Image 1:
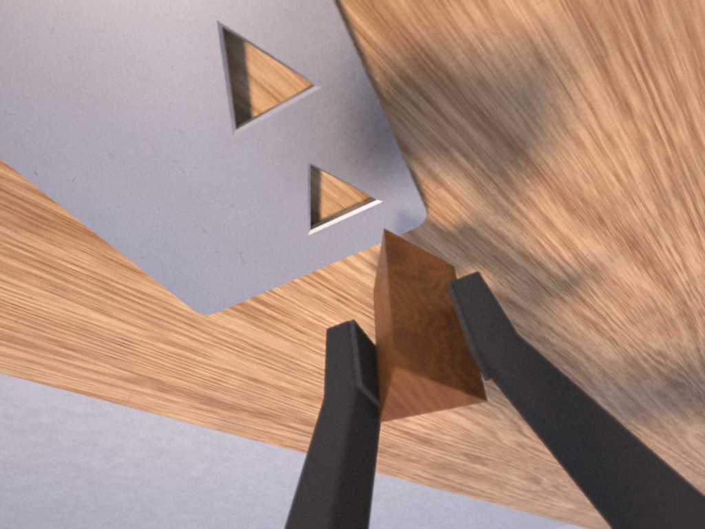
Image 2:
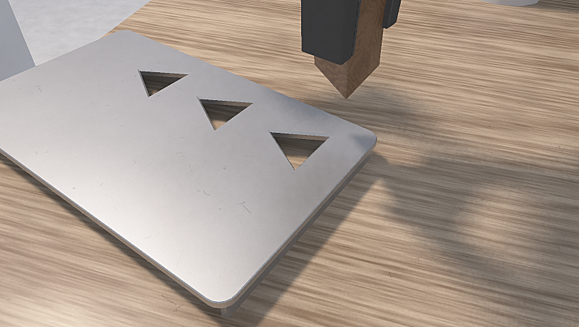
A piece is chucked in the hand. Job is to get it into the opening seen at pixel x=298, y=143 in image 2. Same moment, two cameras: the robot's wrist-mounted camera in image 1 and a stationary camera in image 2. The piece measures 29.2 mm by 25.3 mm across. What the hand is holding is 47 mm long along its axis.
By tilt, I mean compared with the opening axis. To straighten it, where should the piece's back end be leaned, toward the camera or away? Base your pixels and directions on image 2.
It should be leaned away from the camera.
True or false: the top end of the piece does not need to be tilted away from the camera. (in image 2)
False
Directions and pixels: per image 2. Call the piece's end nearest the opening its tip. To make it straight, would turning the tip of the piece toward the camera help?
Yes
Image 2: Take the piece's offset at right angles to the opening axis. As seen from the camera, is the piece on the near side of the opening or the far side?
far
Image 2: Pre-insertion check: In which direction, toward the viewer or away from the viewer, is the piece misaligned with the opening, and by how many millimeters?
Away from the viewer, 9.4 mm
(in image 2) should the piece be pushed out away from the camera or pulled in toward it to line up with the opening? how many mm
pulled in toward the camera, 9.4 mm
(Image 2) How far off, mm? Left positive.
-19.1 mm
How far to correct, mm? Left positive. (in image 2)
19.1 mm
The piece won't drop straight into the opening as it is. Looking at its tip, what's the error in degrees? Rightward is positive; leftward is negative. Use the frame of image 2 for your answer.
+4°
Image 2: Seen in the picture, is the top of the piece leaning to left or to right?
left
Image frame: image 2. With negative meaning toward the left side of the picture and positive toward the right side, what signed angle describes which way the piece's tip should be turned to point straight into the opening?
-4°
